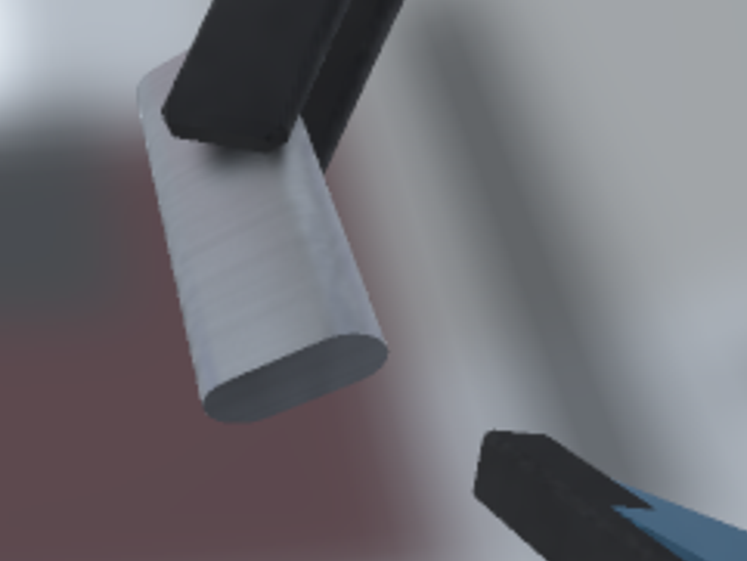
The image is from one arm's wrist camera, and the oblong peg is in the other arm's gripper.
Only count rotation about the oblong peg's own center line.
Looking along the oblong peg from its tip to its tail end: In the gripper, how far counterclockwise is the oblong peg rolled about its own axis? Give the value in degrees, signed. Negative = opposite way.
21

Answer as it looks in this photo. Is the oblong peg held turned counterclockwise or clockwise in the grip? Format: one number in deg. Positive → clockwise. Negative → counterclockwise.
-21

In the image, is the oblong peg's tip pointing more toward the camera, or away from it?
toward
